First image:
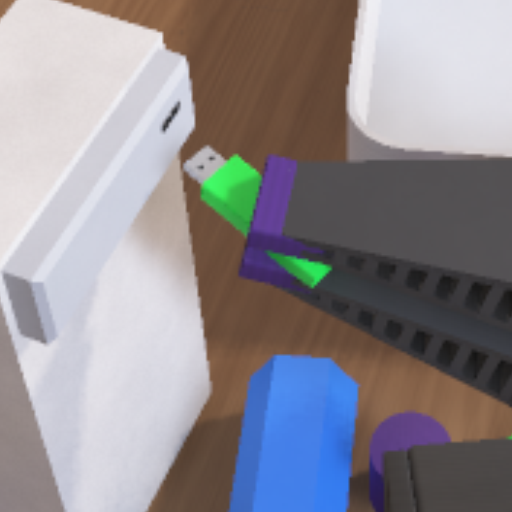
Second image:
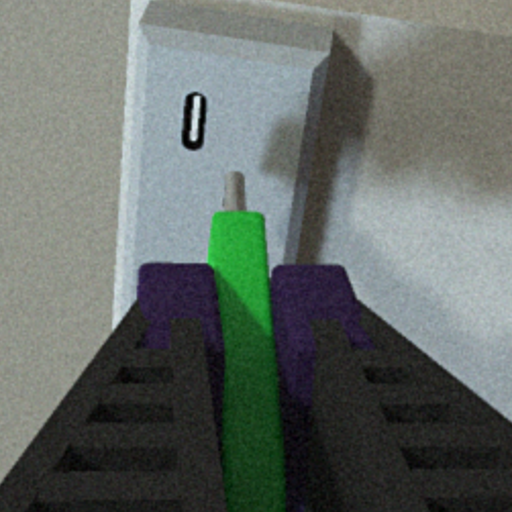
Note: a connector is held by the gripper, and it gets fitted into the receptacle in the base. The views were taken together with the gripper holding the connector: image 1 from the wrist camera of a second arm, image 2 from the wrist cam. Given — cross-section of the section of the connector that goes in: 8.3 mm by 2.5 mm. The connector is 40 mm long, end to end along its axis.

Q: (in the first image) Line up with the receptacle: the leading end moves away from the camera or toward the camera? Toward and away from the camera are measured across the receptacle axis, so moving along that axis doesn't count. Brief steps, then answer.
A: The first image: leading end at (195, 156), receptacle at (170, 116)
The second image: leading end at (231, 191), receptacle at (194, 121)
Let g be the gap along the axis, d the offset away from the first image's camera, and s the offset downward in the first image
s ≈ 6.9 mm
In the first image it looks 8.1 mm out along the axis: 0.93 g + 0.37 d = 8.1
In the second image it looks 6.5 mm out along the axis: 0.55 g - 0.61 d + 0.58 s = 6.5
Solving: g = 7.6 mm, d = 2.8 mm
Answer: Toward

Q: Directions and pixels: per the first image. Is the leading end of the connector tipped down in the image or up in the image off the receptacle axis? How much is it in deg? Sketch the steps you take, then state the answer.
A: Leading end at (195, 156)
30 mm back along its center line: (294, 238)
If it were straight, that would be at (315, 197)
The difference has a component of 46.5 px down in the image
At about 4.55 px/mm, that's 46.5 / 4.55 = 10.2 mm
Its back end leans asin(10.2 / 30) = 20° that way, so its leading end points up in the image
Answer: Up, 20°
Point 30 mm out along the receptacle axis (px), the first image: (290, 156)
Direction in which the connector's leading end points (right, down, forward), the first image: [-0.76, -0.58, 0.28]
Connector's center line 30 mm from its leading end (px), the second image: (245, 431)
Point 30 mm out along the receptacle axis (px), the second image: (142, 278)
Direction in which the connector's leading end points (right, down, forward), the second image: [-0.04, -0.71, 0.71]
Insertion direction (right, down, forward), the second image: [0.15, -0.47, 0.87]
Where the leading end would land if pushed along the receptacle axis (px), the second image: (240, 156)
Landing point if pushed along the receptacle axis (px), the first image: (165, 146)
